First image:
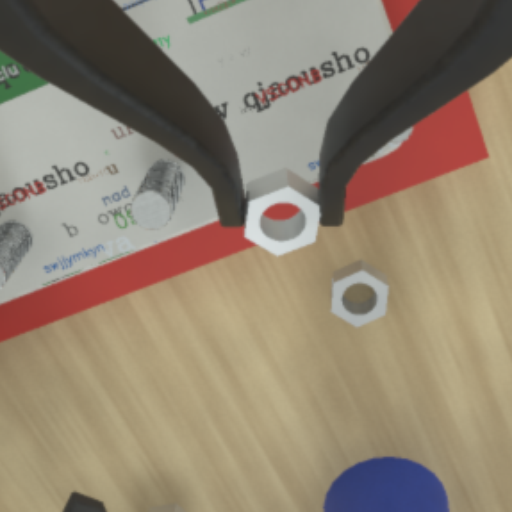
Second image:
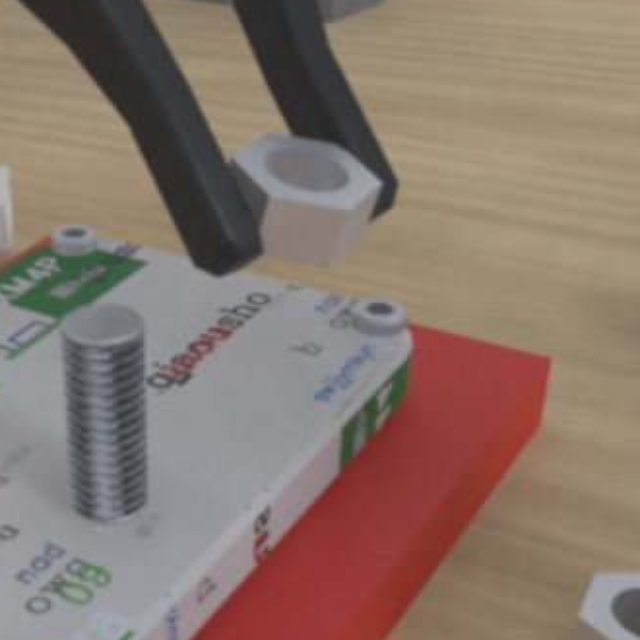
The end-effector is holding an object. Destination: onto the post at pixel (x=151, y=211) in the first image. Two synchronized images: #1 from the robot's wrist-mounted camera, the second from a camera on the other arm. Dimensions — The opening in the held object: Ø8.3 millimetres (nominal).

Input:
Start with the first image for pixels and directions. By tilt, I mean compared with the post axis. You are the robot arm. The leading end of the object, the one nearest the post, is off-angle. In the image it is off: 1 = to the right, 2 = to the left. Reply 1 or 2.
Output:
2

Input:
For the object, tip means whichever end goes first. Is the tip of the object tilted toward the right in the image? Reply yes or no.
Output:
no

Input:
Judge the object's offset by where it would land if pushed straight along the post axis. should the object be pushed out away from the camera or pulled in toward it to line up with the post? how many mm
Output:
pushed out away from the camera, 9.3 mm

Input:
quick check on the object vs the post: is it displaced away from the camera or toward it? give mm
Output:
toward the camera, 9.3 mm

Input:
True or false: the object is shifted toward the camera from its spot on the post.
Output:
True

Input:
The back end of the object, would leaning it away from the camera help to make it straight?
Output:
No

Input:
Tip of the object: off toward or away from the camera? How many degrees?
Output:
Toward, 11°

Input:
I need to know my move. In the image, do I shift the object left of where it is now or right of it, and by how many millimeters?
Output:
Left of it, 22.4 mm

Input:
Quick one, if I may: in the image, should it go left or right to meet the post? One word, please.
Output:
left

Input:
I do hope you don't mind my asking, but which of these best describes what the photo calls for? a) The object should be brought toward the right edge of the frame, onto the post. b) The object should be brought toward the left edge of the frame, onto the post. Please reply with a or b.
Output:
b
